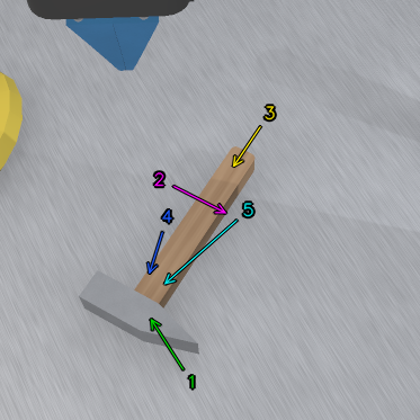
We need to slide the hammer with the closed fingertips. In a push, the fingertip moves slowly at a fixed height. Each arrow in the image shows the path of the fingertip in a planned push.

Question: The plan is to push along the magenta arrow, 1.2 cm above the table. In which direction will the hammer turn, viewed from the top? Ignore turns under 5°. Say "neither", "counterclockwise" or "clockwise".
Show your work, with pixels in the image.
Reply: The push goes from (173, 186) to (225, 212).
In the image, it goes mostly right.
The center of mass is at (139, 304).
The push's line passes above the center of mass.
Pushing right, above the center of mass, turns it clockwise.
Answer: clockwise
